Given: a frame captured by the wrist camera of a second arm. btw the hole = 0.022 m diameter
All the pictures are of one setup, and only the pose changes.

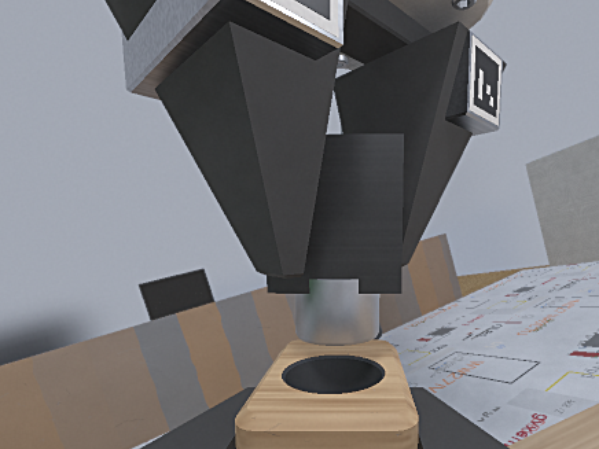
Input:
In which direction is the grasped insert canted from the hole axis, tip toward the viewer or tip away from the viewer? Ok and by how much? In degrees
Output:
0.0°
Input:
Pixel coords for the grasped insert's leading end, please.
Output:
(337, 333)
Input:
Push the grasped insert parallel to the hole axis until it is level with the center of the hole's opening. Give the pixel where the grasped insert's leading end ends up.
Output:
(337, 365)

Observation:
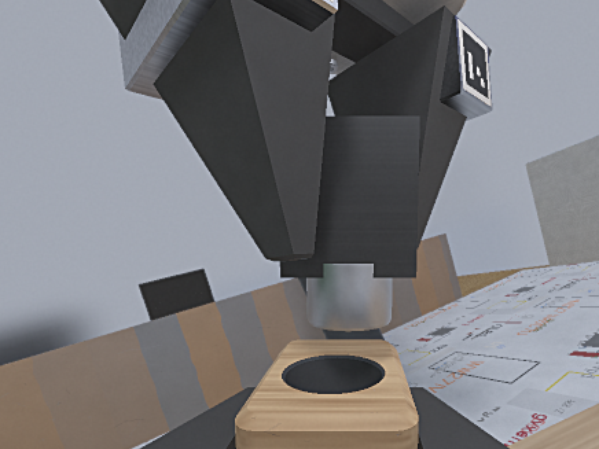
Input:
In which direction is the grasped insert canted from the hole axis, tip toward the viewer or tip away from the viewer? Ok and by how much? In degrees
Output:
0.0°
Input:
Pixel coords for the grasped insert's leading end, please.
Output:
(349, 320)
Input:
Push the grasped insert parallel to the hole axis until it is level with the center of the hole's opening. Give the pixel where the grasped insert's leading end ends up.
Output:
(349, 366)

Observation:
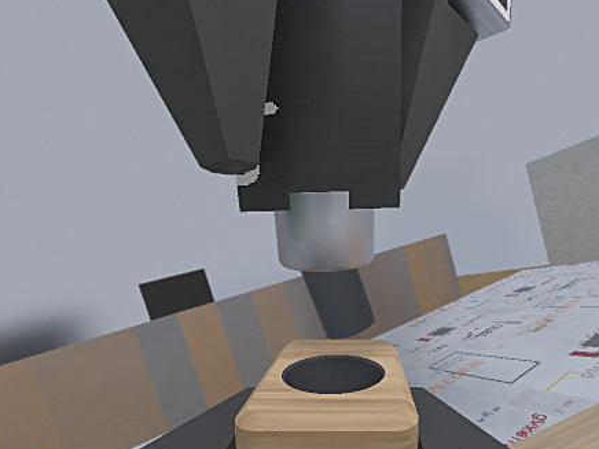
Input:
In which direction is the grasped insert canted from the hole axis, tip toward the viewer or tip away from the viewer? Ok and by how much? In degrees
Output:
9.0° away
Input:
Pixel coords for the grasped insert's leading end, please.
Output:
(327, 260)
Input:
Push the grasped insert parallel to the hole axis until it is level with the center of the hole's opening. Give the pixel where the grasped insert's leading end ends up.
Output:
(328, 379)

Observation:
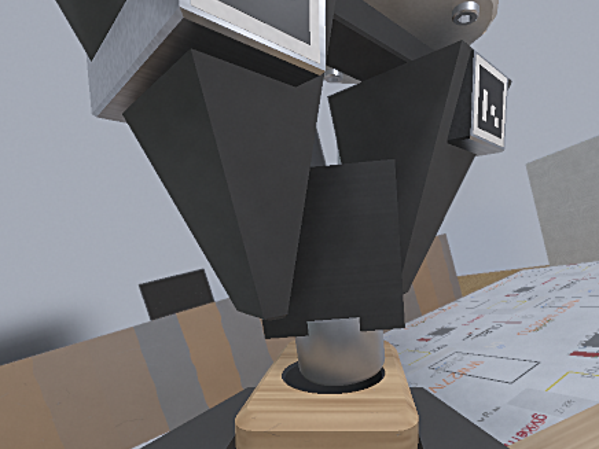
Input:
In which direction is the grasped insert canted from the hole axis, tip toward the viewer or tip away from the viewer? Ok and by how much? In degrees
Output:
6.1° away
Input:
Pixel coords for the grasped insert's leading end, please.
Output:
(342, 364)
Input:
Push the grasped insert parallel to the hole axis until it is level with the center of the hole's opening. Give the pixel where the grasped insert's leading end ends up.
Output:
(342, 370)

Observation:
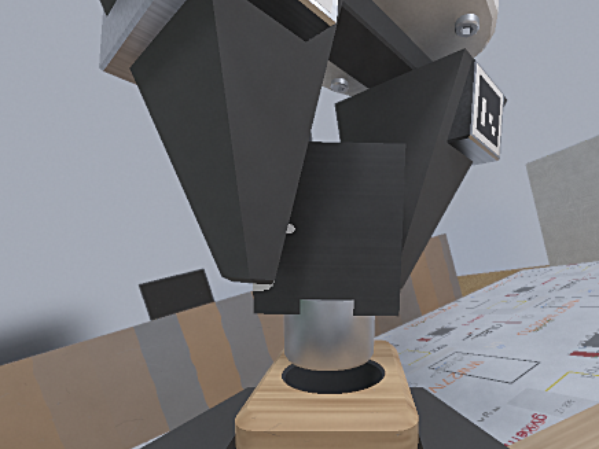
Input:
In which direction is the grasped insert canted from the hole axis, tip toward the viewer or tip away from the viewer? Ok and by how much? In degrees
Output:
2.0° away
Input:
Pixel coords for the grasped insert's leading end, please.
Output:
(329, 353)
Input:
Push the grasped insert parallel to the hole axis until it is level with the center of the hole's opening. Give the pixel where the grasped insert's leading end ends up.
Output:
(329, 374)

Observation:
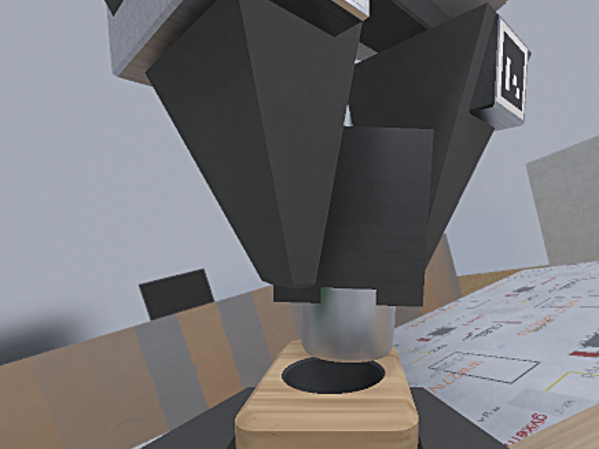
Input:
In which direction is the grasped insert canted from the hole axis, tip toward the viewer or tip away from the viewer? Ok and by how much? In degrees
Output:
0.4° away
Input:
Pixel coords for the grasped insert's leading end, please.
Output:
(347, 347)
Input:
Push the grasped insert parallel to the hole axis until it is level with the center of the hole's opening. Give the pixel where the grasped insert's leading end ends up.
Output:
(347, 378)

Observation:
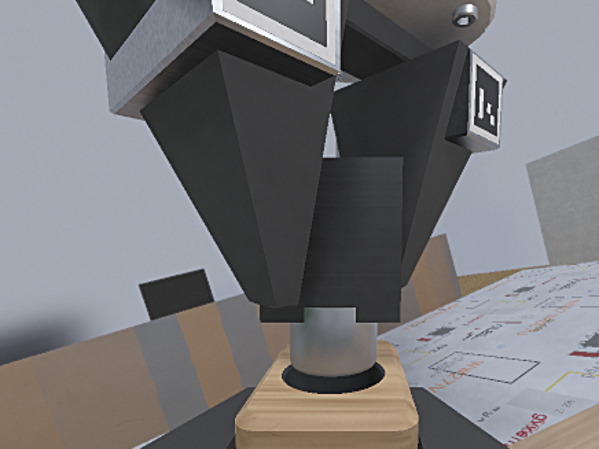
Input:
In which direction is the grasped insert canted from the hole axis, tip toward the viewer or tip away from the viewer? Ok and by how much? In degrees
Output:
0.0°
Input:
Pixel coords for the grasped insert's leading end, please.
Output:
(333, 360)
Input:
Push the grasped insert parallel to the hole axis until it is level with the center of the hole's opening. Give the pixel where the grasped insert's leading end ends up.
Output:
(333, 371)

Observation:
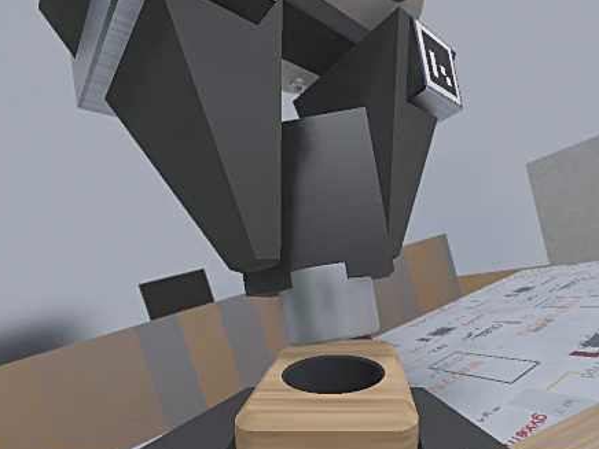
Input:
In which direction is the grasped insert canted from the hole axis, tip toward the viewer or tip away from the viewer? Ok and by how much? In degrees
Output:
11.6° toward
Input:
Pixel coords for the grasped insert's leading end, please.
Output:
(333, 337)
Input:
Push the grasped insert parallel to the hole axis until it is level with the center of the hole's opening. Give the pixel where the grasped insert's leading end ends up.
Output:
(334, 382)
